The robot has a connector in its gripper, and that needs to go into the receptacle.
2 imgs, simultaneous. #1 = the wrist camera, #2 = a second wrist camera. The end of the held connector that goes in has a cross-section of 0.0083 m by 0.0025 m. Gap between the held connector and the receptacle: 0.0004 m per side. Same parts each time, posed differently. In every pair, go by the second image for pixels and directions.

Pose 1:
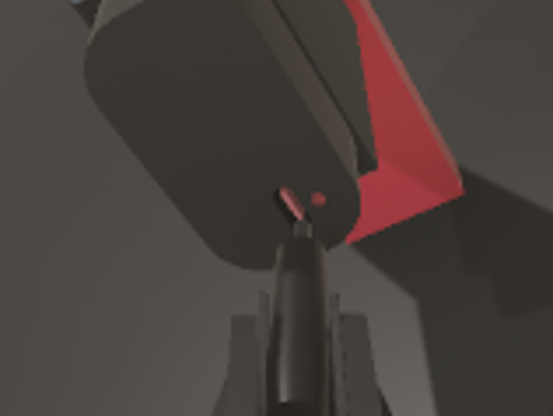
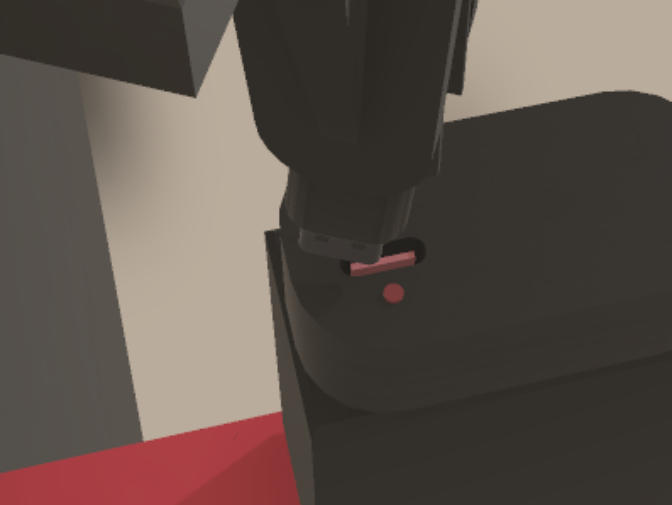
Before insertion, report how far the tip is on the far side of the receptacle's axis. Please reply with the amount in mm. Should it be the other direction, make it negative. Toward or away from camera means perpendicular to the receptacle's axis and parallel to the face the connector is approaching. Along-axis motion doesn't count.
-0.6
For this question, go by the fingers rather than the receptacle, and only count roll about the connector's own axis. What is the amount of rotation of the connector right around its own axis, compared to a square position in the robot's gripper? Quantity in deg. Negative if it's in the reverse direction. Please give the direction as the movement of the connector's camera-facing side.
+5
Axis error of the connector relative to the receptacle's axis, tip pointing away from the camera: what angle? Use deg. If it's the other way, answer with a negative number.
-2
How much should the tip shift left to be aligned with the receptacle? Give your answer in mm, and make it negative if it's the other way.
-4.4
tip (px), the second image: x=339, y=249
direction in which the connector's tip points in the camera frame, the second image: [-0.11, 0.64, 0.76]

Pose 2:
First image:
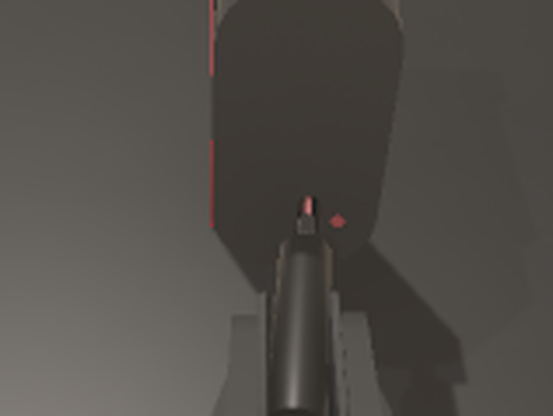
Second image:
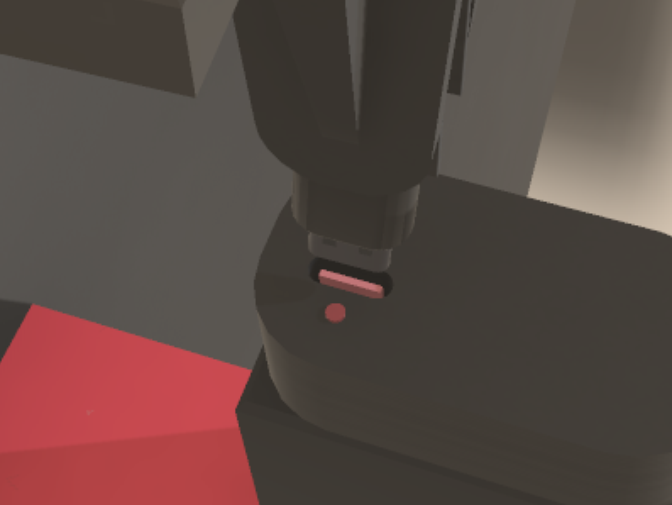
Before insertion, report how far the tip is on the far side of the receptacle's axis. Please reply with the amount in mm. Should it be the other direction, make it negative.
+0.3
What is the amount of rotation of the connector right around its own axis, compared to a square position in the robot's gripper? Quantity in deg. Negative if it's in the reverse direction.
0
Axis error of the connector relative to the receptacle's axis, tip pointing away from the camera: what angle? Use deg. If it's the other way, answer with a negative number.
-2
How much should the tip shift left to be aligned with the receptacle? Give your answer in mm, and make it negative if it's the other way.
+0.1
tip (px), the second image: x=349, y=255
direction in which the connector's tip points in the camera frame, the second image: [-0.06, 0.66, 0.75]

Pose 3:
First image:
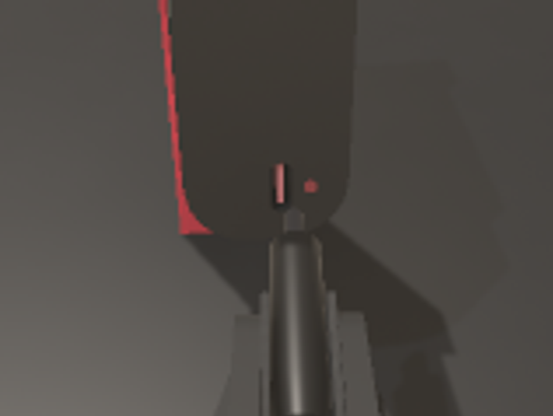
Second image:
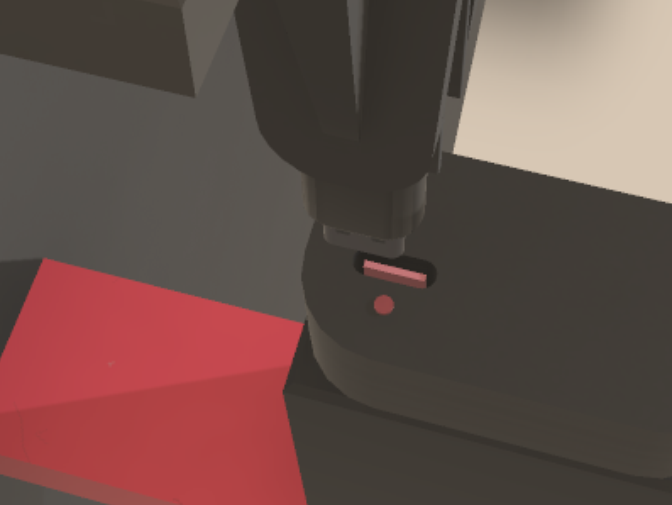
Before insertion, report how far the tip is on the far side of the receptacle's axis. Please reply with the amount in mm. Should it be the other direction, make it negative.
-0.2
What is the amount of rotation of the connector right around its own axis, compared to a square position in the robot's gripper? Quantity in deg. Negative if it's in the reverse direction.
0
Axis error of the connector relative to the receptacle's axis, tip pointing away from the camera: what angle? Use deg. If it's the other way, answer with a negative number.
-5
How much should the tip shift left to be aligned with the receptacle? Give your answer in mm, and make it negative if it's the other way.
-3.0
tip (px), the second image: x=364, y=242
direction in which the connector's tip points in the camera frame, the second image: [0.00, 0.62, 0.78]

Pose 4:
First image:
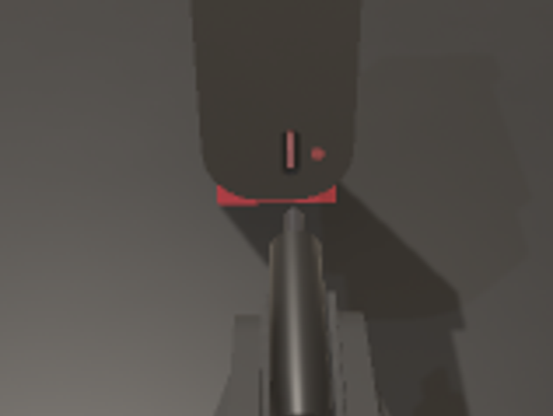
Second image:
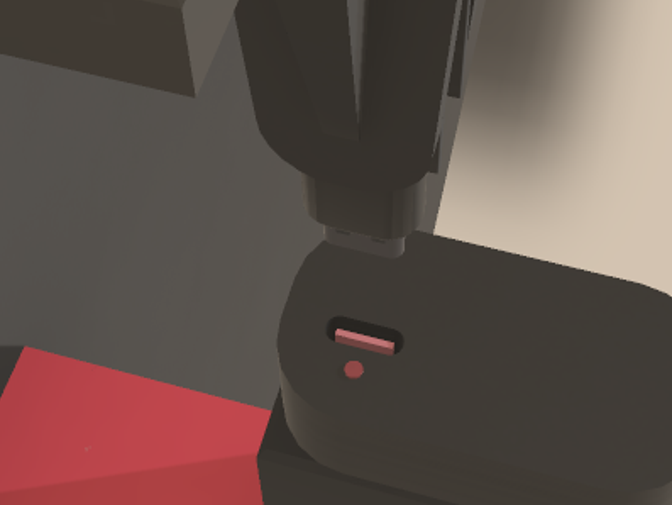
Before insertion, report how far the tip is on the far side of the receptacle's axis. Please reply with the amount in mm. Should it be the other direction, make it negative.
0.0
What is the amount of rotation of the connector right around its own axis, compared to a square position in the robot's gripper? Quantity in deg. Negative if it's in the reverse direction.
0
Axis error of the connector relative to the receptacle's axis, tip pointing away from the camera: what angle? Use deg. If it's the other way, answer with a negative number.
0
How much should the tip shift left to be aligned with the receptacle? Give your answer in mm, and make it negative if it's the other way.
0.0
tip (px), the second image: x=364, y=242
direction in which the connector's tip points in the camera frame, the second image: [0.00, 0.62, 0.78]

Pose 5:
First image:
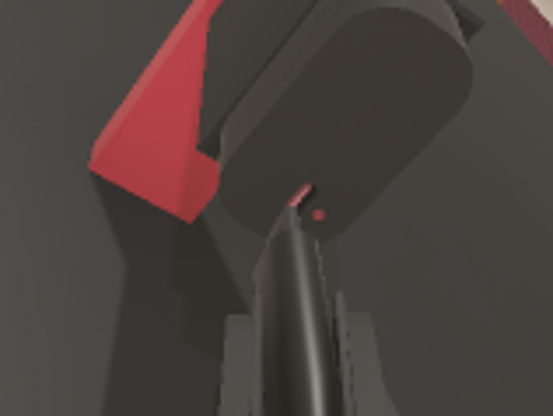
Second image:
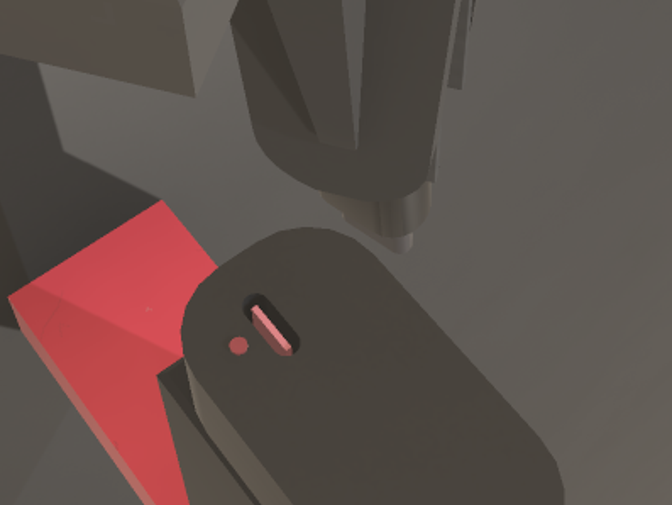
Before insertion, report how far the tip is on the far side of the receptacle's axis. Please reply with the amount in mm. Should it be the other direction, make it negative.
-0.8
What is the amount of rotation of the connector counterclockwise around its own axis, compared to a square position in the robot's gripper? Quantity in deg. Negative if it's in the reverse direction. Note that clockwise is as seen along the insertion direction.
-22
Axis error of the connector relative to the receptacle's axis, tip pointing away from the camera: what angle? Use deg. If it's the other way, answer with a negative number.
+2
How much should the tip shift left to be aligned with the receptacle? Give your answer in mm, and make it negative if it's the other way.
+11.7
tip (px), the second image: x=376, y=229
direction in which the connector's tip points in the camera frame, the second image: [0.05, 0.58, 0.81]
